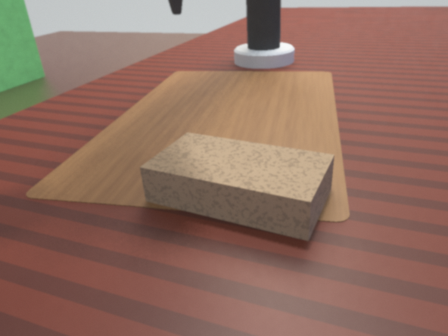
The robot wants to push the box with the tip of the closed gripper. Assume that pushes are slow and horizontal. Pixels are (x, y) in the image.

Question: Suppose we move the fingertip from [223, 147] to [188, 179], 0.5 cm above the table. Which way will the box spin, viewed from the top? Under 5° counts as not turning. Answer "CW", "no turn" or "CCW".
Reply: CCW
